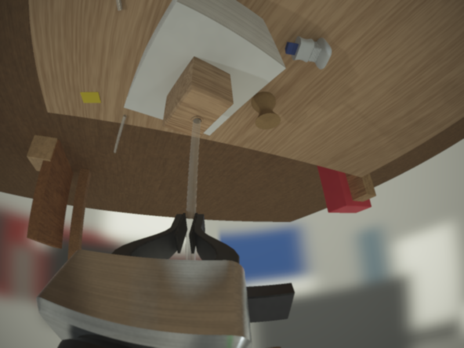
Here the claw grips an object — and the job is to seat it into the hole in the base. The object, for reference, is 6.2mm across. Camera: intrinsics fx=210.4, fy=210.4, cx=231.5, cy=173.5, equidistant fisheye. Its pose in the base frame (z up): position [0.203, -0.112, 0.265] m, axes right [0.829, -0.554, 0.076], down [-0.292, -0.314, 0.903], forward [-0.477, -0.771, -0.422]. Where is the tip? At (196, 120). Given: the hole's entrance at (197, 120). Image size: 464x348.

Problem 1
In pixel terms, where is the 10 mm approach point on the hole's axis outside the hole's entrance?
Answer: (197, 130)

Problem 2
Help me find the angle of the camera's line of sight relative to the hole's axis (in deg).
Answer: 50°

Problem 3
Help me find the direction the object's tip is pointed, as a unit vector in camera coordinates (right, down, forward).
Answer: [-0.03, -0.90, 0.43]

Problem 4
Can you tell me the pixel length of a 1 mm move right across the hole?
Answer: 1.2

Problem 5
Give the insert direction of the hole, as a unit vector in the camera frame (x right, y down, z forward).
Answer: [-0.08, -0.90, 0.42]

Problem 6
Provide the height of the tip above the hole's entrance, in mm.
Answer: 2.3 mm

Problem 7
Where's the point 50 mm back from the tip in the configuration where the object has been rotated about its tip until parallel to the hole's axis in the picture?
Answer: (196, 178)

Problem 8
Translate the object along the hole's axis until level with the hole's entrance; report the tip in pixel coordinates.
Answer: (196, 118)

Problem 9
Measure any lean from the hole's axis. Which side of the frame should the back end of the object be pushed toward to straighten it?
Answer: Right

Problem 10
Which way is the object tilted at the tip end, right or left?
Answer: Right

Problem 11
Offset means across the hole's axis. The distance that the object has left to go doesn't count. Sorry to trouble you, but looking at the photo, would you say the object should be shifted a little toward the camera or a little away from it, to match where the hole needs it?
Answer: away

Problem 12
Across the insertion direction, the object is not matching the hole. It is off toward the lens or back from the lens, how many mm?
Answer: Toward the lens, 3.0 mm.

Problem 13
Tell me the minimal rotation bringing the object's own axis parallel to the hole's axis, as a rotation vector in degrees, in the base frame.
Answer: [2, 2, 0]

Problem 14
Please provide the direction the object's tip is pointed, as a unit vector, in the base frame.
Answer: [0.03, -0.03, -1.00]

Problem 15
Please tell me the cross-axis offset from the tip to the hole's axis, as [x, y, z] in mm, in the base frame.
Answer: [-1.8, -2.4, 0.0]
